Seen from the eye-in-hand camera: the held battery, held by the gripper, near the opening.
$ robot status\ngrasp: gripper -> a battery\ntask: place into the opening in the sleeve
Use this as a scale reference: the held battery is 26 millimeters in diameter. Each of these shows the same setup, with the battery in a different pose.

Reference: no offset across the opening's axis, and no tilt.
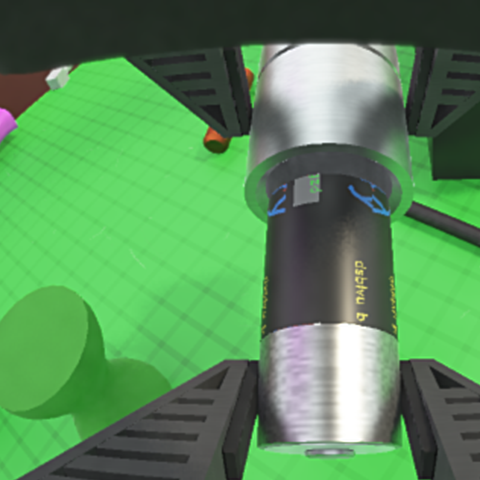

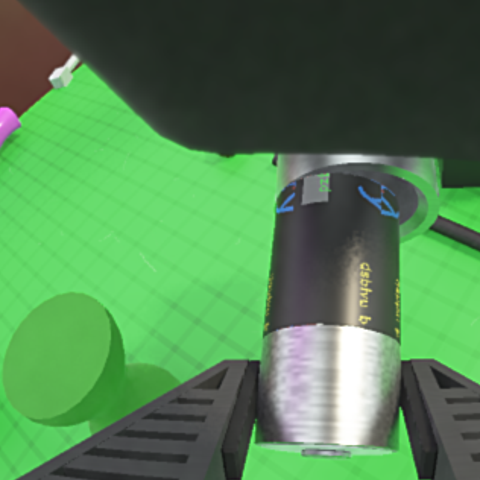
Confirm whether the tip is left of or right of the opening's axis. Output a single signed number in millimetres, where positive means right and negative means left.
-4
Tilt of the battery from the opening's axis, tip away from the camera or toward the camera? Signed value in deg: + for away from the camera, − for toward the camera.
-0.6
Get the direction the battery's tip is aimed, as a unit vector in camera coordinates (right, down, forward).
[0.04, -0.93, 0.36]
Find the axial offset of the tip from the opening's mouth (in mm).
2 mm

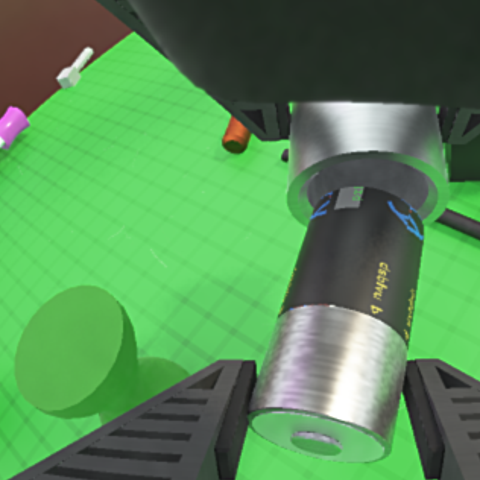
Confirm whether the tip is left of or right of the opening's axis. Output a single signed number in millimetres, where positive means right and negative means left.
0
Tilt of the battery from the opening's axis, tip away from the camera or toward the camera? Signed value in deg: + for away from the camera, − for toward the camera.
13.3
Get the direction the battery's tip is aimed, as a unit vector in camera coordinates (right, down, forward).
[0.21, -0.81, 0.55]
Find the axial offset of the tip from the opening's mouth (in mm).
5 mm

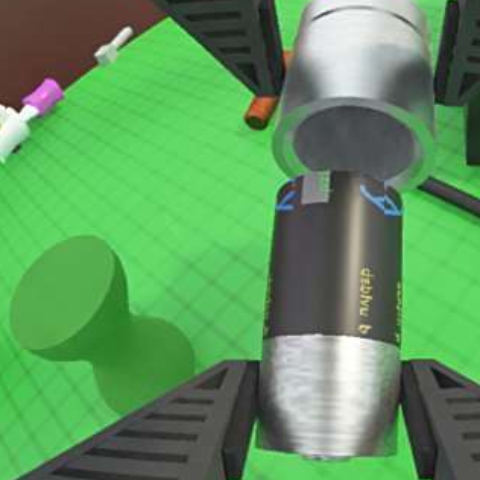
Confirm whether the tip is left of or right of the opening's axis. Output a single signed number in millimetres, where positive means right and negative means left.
-2
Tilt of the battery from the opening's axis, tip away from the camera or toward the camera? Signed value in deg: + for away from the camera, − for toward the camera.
-6.8
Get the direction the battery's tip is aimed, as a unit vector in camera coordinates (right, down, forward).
[0.05, -0.96, 0.26]
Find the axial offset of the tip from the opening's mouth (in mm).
14 mm

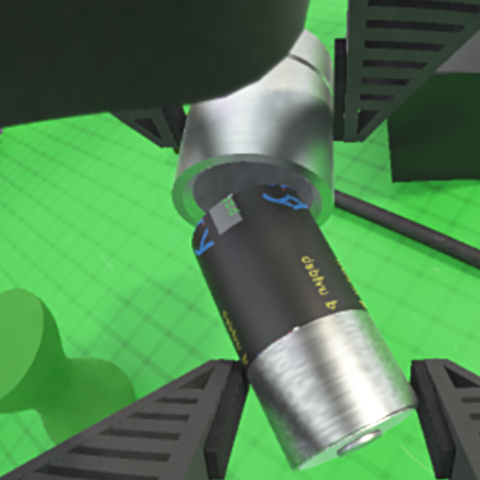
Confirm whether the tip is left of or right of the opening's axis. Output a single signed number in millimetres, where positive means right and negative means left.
0
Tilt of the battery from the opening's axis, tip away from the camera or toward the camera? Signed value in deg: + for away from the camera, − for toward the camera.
7.0
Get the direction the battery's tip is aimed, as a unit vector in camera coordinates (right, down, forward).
[-0.45, -0.82, 0.36]
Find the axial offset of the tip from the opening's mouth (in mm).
7 mm

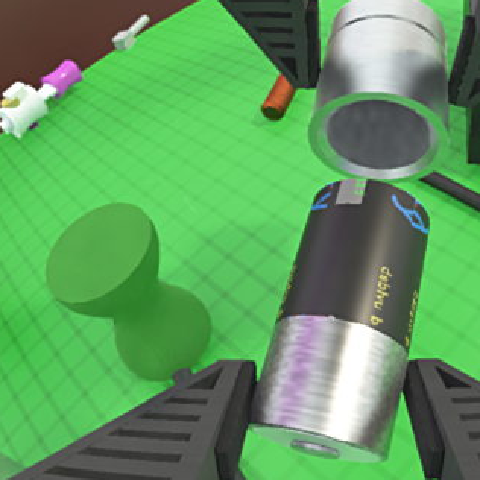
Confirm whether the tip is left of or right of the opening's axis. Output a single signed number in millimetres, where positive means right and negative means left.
0
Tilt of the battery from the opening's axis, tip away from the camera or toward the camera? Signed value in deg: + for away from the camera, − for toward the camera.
3.2
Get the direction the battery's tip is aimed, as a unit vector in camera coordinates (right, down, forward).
[0.22, -0.88, 0.42]
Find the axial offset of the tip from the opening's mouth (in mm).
28 mm

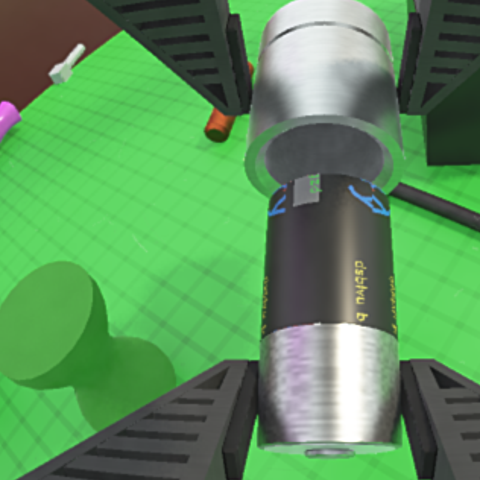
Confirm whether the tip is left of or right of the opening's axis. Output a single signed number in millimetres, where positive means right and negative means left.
1
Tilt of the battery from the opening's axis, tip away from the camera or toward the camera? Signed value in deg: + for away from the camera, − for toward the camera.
0.0
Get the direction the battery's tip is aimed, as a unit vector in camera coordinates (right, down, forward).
[-0.01, -0.93, 0.38]
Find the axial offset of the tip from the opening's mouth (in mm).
12 mm

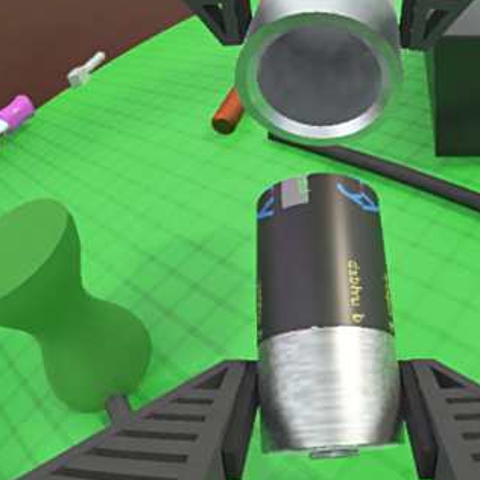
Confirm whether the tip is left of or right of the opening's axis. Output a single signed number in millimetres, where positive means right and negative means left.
3
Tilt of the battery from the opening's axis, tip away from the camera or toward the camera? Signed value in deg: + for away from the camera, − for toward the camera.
-8.4
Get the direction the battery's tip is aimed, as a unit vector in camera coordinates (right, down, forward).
[-0.07, -0.94, 0.34]
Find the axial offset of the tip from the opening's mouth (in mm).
22 mm
